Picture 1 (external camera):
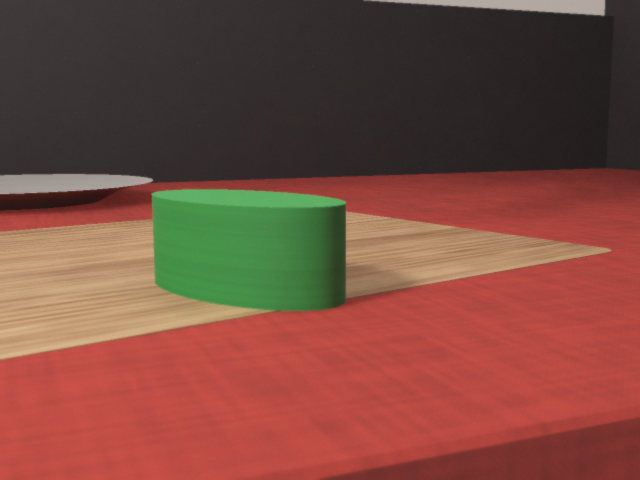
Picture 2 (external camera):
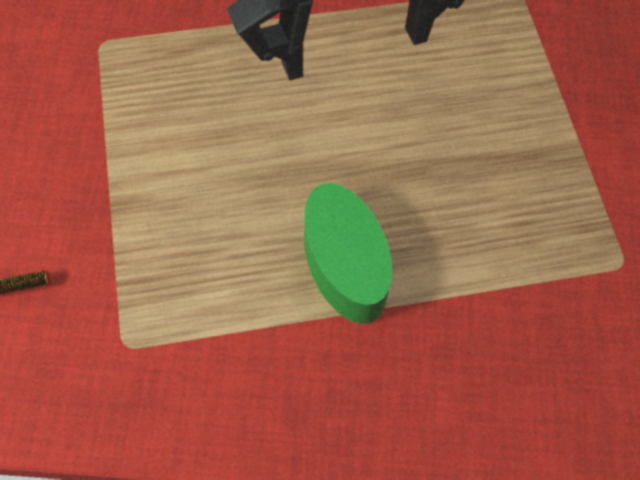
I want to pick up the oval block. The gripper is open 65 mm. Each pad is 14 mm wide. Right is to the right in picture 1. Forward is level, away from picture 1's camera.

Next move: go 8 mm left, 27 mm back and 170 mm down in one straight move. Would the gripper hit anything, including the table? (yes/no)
yes
